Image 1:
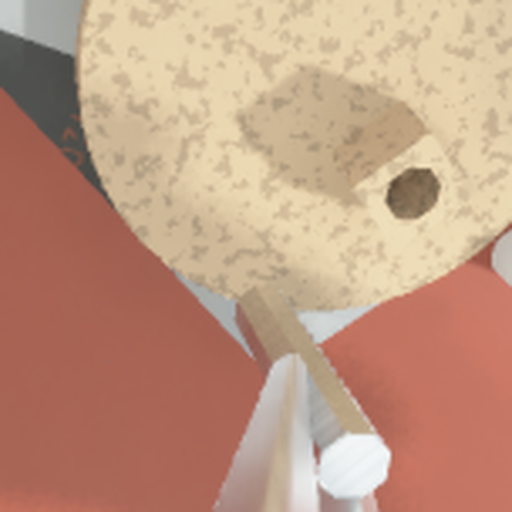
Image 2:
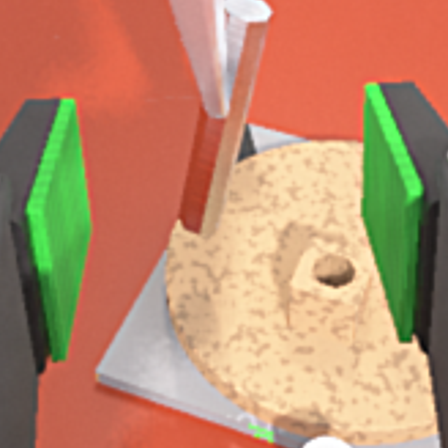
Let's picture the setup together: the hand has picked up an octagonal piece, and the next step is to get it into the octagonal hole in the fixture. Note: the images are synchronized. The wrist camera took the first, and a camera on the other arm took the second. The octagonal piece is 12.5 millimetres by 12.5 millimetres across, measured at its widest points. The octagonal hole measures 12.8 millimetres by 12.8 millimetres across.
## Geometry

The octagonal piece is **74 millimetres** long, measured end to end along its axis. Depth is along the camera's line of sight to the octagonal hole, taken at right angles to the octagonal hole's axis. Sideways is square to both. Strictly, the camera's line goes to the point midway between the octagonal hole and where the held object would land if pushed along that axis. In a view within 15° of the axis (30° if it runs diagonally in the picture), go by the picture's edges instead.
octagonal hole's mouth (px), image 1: [413, 194]

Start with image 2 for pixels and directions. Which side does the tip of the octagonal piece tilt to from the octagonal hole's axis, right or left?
left

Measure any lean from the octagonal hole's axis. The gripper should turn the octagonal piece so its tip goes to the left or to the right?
So the tip goes to the right.
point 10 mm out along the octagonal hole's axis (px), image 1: [427, 214]

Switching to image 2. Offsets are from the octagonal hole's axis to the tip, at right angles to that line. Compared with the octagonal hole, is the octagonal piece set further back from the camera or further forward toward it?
Further back

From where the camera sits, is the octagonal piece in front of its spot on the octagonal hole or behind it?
behind
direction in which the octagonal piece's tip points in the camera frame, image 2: [-0.20, 0.75, 0.63]
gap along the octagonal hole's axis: 3.7 mm
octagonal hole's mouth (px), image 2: [333, 270]
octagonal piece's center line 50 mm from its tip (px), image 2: [229, 85]
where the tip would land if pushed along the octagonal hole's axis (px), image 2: [199, 230]
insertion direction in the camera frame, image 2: [-0.03, 0.69, 0.72]
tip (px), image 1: [261, 310]

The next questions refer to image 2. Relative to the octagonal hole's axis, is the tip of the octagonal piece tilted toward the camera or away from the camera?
toward

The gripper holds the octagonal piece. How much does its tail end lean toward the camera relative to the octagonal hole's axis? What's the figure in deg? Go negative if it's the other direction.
-7
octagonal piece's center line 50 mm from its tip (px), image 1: [317, 405]
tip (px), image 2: [199, 221]
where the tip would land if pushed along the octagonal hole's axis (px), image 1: [258, 302]
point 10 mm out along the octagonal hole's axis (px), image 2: [337, 248]
